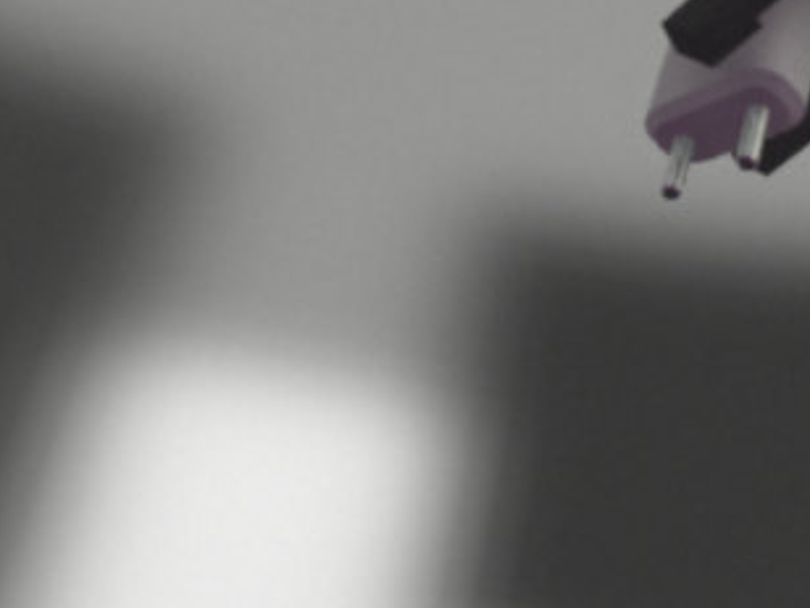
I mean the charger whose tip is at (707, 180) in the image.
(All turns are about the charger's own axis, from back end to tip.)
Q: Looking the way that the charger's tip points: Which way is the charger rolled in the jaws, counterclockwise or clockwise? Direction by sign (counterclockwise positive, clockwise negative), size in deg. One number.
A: -12
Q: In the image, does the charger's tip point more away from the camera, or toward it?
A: toward
